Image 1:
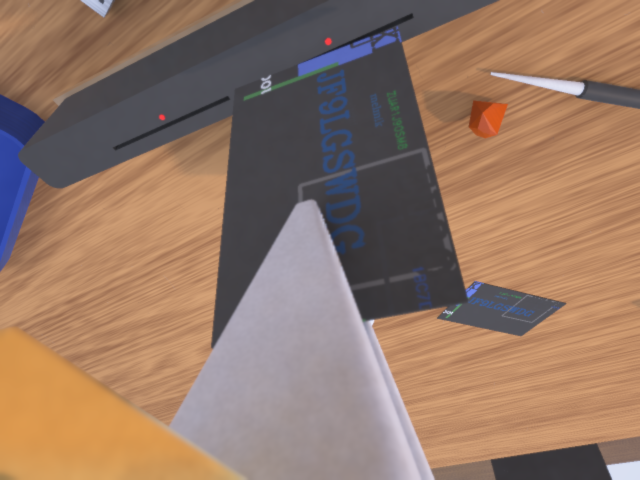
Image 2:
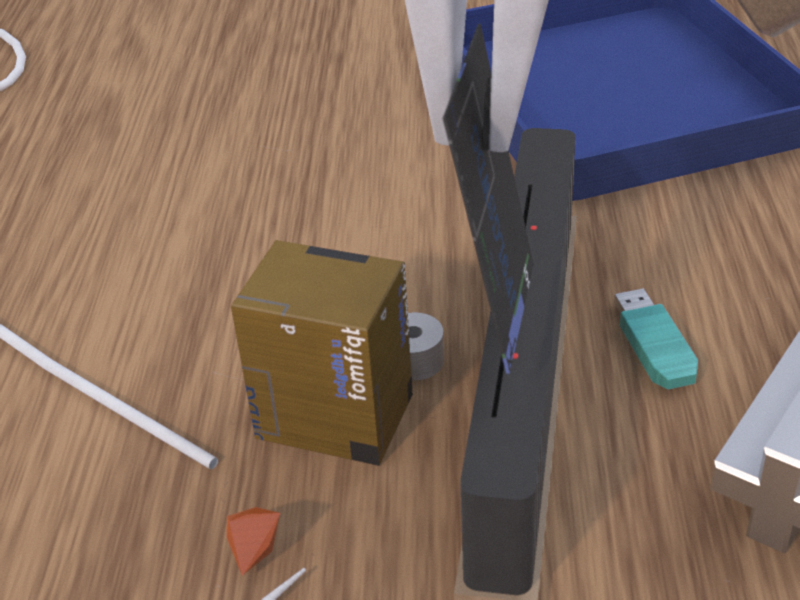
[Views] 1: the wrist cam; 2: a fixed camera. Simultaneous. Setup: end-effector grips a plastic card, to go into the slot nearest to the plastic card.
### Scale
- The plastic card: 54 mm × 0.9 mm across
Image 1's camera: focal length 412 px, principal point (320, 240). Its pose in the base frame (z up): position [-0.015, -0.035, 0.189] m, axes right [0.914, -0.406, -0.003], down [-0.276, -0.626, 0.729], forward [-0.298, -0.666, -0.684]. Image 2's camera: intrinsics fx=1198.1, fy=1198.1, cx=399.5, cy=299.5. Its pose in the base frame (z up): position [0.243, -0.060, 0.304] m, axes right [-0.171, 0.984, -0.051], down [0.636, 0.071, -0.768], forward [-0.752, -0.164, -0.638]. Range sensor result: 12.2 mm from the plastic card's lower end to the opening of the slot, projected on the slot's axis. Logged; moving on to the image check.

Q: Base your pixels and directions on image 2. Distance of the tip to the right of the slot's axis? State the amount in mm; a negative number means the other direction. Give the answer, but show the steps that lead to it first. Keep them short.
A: Tip at (520, 316), slot at (503, 355)
Gap along the axis ≈ 12.2 mm
Pushed straight in, it lands at (520, 345)
Its miss has a component of 16.8 px to the right
Scale that way ≈ 3.19 px/mm
Offset = 16.8 / 3.19 = 5.3 mm
Final answer: 5.3
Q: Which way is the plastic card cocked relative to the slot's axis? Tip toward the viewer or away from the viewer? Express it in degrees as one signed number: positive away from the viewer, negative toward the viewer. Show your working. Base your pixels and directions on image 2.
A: If it were straight, the plastic card would be seen about 49° from end-on
It's seen about 53° from end-on
Its tail end leans 53 - 49 = 4° away from the viewer, so its tip points toward the viewer
Final answer: -4
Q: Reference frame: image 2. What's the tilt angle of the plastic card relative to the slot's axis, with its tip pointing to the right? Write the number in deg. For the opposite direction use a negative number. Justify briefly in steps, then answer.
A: Tip at (520, 316)
50 mm back along its center line: (489, 180)
If it were straight, that would be at (523, 182)
The difference has a component of 34.4 px to the left
At about 3.53 px/mm, that's 34.4 / 3.53 = 9.7 mm
Its tail end leans asin(9.7 / 50) = 11° that way, so its tip points to the right
Final answer: 11
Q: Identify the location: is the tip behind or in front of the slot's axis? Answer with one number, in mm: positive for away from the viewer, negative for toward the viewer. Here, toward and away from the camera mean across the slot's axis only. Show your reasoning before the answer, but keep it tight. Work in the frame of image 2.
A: Image 2: tip at (520, 316), slot at (503, 355)
Image 1: tip at (311, 60), slot at (332, 51)
Let g be the gap along the axis, d the offset away from image 2's camera, and s the offset to the right in image 2
s ≈ 5.3 mm
In image 2 it looks 12.1 mm out along the axis: 0.74 g + 0.67 d - 0.01 s = 12.1
In image 1 it looks -6.5 mm across the axis (right is positive): -0.9 d - 0.43 s = -6.5
Solving: g = 12.2 mm, d = 4.7 mm
Final answer: 4.7
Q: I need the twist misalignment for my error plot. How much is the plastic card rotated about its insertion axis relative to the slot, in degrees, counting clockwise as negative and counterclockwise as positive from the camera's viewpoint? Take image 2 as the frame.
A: -2°
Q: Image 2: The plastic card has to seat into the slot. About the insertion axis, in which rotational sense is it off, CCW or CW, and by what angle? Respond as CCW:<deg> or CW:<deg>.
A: CW:2
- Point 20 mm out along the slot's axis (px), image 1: (333, 79)
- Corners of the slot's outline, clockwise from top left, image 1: (261, 80), (410, 13), (411, 18), (263, 84)
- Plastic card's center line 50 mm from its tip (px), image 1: (319, 186)
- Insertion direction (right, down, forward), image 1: [0.00, -0.73, 0.68]
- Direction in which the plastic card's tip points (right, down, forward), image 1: [-0.05, -0.85, 0.53]
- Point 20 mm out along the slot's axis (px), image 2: (503, 306)
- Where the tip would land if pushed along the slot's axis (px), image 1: (312, 44)
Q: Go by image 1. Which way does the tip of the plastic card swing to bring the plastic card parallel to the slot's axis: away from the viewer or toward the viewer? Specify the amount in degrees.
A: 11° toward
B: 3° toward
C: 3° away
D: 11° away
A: D
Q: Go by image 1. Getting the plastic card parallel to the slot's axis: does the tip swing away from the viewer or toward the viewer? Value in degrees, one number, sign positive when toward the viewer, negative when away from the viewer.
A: -11
